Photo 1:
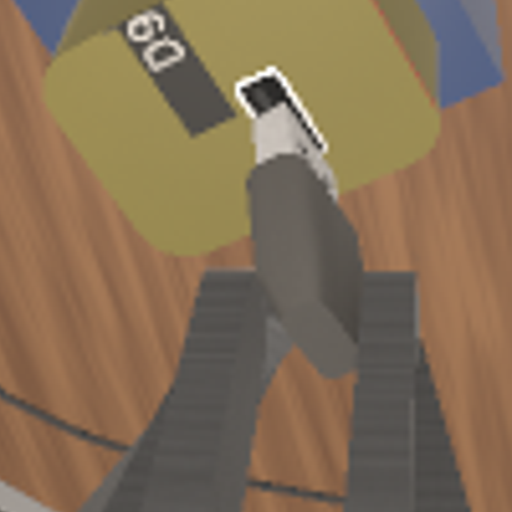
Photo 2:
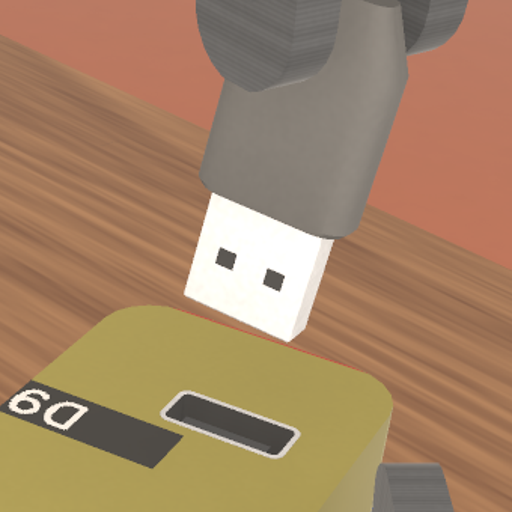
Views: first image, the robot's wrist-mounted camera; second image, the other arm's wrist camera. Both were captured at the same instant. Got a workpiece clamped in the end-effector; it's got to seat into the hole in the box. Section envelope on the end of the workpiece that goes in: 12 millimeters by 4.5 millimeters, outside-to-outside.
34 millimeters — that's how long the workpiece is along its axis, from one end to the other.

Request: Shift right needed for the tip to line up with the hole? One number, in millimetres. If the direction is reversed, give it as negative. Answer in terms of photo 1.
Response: -1.9

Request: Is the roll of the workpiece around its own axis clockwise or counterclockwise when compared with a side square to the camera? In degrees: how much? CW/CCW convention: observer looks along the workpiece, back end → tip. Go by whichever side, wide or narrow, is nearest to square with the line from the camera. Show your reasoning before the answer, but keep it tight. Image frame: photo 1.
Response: Across its tip, its midline runs from (276, 155) to (310, 137)
Square to the camera, that would run from (274, 149) to (312, 143)
So it's rolled about 22° counterclockwise
Answer: counterclockwise, 22°

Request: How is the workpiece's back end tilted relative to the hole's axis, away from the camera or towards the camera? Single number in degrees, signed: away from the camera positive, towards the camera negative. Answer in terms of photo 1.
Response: 1

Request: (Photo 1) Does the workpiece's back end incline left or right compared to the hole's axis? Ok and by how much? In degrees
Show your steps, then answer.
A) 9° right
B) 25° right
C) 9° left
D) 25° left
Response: Tip at (293, 146)
30 mm back along its center line: (319, 315)
If it were straight, that would be at (272, 307)
The difference has a component of 47.2 px right
At about 10.03 px/mm, that's 47.2 / 10.03 = 4.7 mm
Its back end leans asin(4.7 / 30) = 9° that way, so its tip points left
Answer: A

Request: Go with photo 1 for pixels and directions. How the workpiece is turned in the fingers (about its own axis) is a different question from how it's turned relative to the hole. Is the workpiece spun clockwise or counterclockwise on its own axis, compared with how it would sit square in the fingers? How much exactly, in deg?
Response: counterclockwise, 25°

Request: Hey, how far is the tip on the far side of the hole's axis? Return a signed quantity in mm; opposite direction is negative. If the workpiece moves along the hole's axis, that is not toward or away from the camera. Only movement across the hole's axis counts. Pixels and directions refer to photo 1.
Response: -3.2

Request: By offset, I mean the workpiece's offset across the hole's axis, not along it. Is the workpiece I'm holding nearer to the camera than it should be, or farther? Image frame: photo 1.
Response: It's nearer than it should be.
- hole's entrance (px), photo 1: (281, 119)
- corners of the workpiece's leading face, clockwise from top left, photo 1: (250, 118), (285, 101), (334, 173), (301, 189)
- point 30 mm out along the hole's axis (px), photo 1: (260, 263)
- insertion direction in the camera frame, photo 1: [-0.03, -0.56, 0.82]
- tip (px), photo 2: (243, 313)
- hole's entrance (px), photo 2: (229, 423)
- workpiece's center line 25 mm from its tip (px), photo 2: (315, 78)
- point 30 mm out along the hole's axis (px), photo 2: (267, 153)
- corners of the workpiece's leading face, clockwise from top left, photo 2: (182, 296), (201, 283), (305, 330), (288, 344)
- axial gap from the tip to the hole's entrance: 11.0 mm
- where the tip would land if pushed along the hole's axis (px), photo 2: (231, 404)
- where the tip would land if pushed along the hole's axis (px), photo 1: (299, 99)

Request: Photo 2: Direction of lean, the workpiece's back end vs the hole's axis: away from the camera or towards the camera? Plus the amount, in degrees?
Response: away, 4°

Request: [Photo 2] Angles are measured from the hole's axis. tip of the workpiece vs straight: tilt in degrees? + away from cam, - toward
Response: -4°
